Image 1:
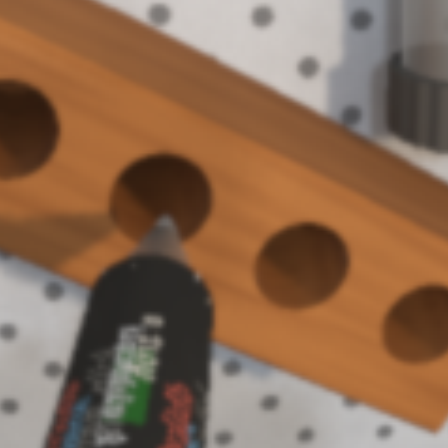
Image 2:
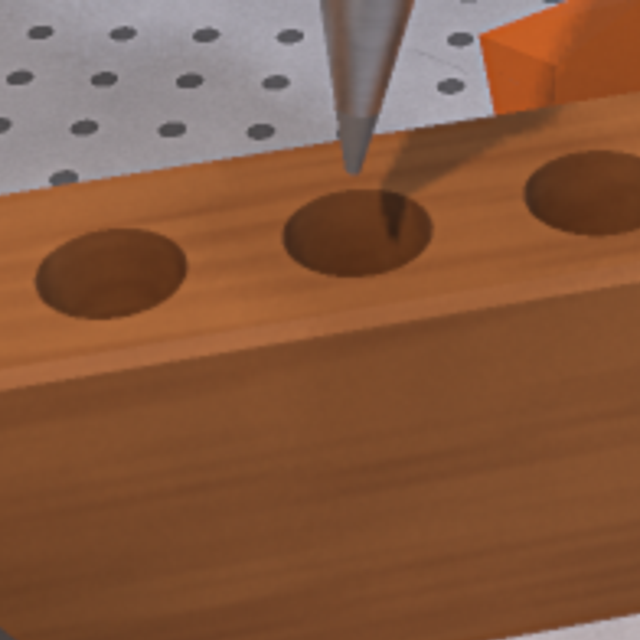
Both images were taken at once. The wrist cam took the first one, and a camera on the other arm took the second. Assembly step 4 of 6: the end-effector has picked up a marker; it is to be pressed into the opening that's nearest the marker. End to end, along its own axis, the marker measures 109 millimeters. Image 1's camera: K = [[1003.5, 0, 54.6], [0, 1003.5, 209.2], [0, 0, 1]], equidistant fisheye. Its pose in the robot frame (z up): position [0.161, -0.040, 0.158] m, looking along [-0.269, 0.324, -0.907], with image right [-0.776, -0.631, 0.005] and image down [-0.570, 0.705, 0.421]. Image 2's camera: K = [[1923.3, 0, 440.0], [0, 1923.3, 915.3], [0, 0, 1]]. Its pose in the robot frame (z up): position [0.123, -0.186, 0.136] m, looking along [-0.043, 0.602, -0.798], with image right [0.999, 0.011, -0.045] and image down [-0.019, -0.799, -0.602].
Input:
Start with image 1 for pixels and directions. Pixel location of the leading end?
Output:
(166, 220)
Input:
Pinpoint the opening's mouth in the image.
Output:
(161, 201)
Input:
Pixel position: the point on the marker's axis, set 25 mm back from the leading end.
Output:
(152, 299)
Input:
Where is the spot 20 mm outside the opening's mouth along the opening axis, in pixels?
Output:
(175, 260)
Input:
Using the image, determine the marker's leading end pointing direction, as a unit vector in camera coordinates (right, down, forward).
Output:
[0.17, -0.39, 0.90]
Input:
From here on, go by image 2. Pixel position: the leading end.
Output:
(352, 171)
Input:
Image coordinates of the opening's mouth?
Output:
(357, 232)
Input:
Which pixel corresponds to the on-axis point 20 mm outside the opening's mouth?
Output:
(341, 56)
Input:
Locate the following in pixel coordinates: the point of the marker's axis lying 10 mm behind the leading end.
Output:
(360, 77)
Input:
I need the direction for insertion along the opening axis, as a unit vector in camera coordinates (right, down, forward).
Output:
[0.05, 0.60, 0.80]
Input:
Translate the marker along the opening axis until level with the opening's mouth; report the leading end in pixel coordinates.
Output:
(358, 232)
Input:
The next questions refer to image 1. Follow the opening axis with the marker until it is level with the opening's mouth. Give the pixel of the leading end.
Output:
(161, 200)
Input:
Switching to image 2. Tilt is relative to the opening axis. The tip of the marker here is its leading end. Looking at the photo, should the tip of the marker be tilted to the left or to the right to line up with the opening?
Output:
To the right.
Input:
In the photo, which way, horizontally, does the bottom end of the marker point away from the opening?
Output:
Left
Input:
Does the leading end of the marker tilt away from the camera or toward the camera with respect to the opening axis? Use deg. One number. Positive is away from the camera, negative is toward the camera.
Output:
-4
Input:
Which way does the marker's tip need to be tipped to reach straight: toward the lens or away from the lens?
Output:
Away from the lens, by 4°.
